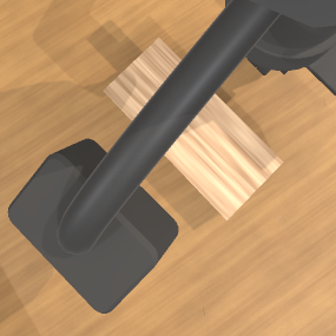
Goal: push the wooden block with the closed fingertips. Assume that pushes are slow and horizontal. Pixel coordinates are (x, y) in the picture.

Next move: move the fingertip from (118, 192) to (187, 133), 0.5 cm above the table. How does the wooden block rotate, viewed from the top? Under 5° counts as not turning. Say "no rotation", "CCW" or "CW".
no rotation
